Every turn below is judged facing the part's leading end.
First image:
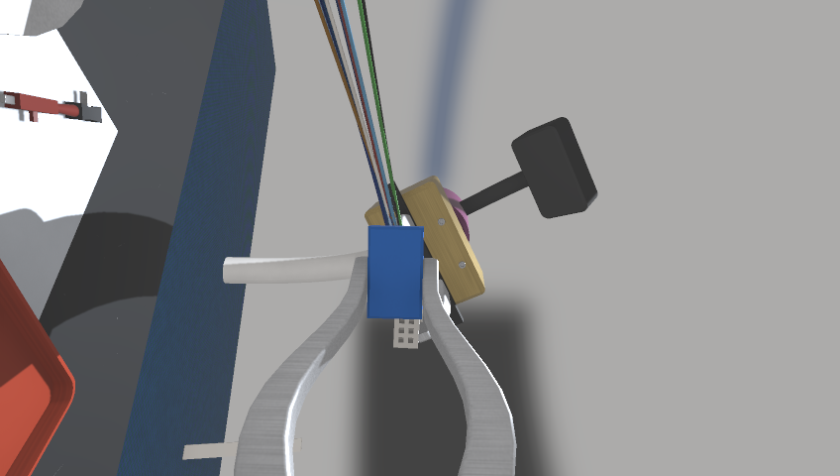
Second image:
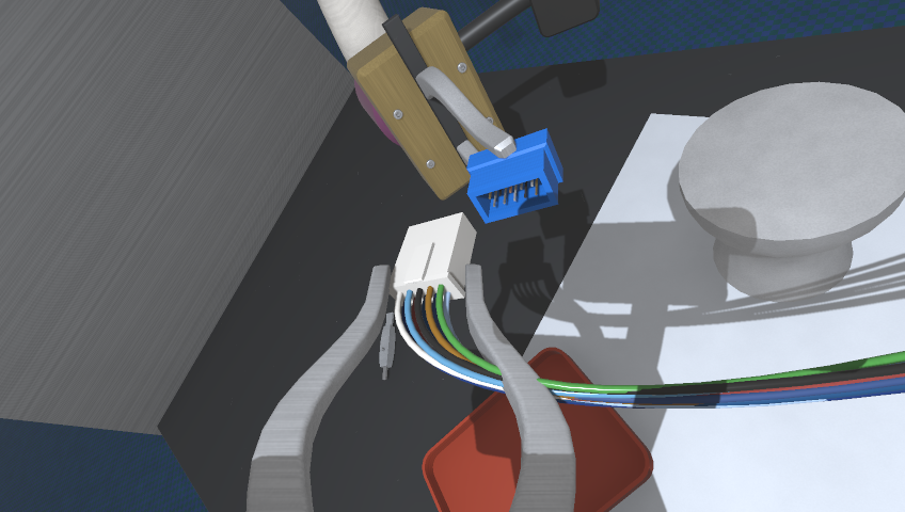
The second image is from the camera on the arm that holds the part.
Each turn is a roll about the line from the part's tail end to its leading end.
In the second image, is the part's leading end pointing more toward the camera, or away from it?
away
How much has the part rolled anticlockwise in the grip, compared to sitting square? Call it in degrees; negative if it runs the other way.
-29
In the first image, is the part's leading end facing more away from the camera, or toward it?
toward
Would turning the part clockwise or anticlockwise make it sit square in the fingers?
anticlockwise
